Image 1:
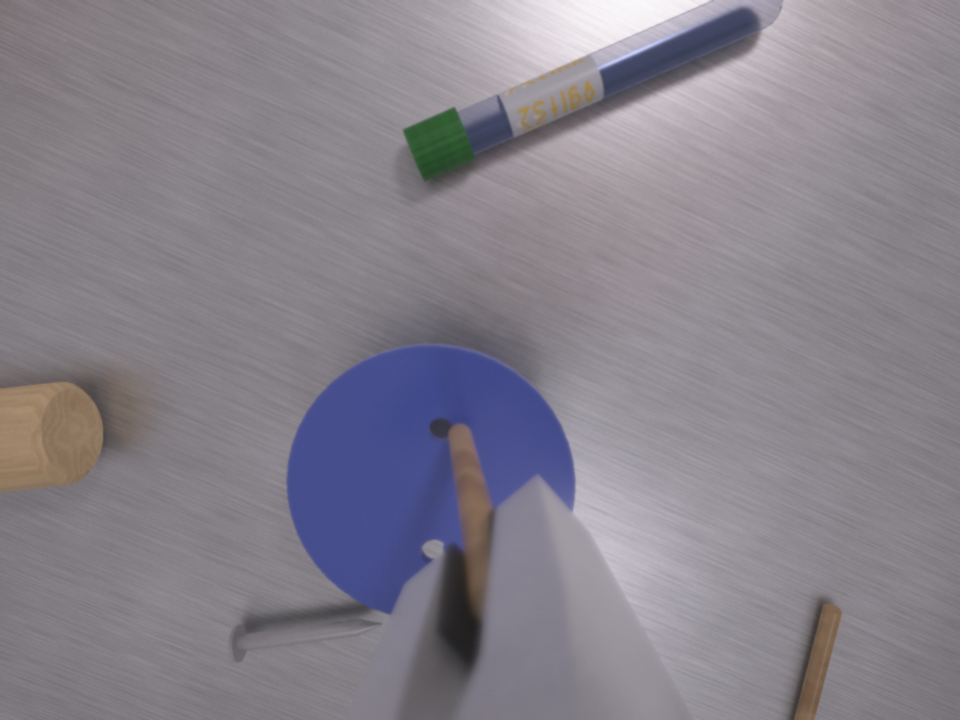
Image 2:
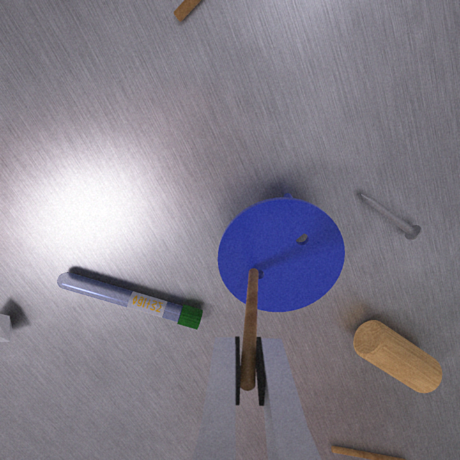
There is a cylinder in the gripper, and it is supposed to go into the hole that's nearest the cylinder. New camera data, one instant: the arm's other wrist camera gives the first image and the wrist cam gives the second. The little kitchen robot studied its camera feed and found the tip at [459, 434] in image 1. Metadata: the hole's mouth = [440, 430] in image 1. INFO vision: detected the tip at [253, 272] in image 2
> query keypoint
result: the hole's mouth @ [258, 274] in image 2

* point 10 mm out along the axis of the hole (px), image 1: [437, 443]
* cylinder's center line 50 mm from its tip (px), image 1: [479, 526]
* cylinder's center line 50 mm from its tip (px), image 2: [249, 338]
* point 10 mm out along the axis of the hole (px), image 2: [260, 285]
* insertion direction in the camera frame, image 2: [0.02, -0.38, 0.93]
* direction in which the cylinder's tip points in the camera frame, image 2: [0.10, -0.34, 0.93]
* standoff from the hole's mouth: 0.2 cm
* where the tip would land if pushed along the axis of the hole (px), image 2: [253, 269]
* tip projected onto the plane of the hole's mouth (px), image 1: [460, 431]

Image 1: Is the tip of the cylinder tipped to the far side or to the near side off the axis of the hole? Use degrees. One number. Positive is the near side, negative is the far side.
-3

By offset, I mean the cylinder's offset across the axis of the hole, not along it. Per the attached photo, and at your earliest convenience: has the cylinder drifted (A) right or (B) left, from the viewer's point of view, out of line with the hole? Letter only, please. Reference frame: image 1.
A

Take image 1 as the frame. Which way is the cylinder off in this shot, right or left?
It's off to the right.

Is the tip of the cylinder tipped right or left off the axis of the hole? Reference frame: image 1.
left

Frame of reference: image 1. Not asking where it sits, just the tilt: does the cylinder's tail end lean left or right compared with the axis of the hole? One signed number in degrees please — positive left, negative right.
-5

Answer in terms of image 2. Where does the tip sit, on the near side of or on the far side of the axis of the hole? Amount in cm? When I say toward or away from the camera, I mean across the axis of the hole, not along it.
near side, 0.3 cm

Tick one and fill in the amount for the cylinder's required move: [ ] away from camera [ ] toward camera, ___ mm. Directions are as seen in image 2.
Away from camera, 3 mm
